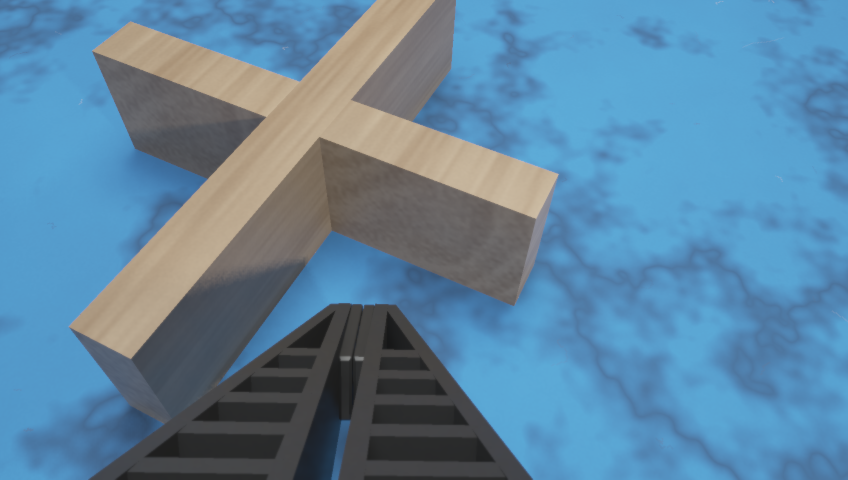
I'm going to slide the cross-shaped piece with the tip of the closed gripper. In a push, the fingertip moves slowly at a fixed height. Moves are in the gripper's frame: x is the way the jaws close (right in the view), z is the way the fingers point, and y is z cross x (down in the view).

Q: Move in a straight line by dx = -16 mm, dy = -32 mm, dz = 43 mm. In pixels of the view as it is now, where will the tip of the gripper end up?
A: [314, 150]

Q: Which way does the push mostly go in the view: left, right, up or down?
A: up

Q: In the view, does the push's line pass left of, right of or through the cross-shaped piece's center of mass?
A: Through it

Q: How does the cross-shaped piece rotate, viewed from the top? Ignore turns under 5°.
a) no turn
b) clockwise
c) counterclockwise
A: a
